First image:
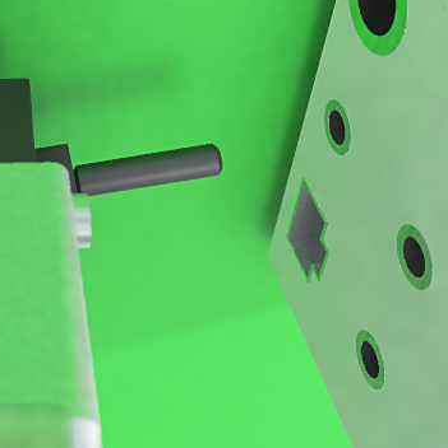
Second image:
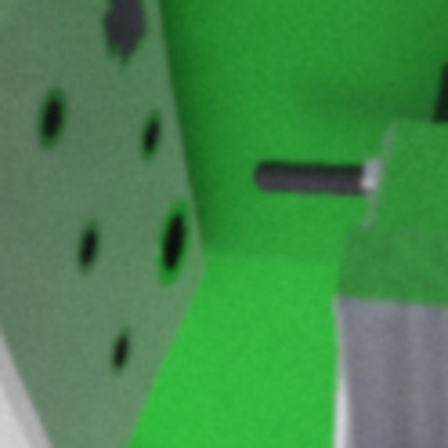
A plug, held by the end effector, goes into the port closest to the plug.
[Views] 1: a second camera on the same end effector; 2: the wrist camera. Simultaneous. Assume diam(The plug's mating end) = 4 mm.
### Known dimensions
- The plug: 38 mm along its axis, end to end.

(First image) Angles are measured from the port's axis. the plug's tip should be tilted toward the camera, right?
no
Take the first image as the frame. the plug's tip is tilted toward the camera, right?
yes
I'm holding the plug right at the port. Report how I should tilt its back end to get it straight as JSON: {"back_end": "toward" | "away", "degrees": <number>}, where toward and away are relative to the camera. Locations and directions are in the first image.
{"back_end": "toward", "degrees": 8}
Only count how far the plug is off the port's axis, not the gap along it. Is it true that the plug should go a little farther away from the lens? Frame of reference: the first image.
Yes
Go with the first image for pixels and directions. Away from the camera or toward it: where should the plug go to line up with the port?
Away from it
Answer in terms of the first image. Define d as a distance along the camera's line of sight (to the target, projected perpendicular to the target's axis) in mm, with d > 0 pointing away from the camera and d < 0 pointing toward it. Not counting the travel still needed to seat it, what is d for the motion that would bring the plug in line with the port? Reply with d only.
2
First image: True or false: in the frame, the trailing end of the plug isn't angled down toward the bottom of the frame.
False
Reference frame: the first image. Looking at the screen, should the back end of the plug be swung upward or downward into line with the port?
upward
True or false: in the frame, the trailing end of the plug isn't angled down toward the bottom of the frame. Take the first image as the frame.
False
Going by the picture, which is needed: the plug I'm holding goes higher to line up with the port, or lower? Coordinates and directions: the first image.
higher
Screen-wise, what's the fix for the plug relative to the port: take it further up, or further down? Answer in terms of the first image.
Take it further up on the screen.
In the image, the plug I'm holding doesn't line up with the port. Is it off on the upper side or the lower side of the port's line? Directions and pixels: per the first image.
lower
